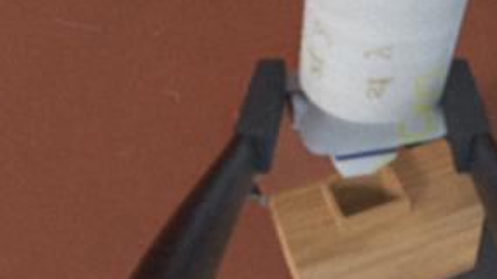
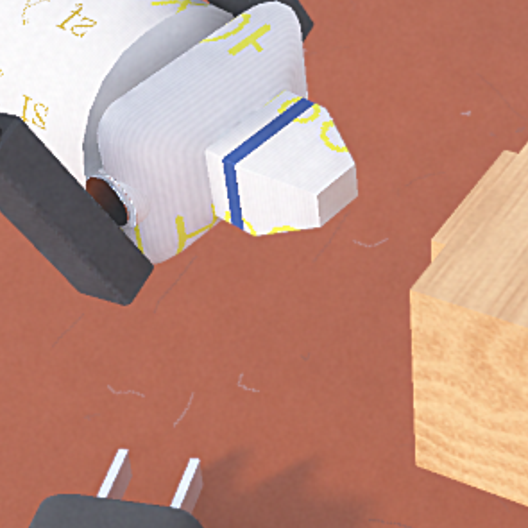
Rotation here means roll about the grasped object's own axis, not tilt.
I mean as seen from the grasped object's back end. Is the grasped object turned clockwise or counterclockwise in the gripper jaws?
Counterclockwise
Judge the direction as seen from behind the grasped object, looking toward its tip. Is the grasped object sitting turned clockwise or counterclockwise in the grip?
Counterclockwise
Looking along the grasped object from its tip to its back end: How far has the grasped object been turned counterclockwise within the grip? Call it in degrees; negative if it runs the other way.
-19
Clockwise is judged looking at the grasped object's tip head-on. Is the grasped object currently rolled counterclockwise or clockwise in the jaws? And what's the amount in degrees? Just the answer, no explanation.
19 degrees clockwise
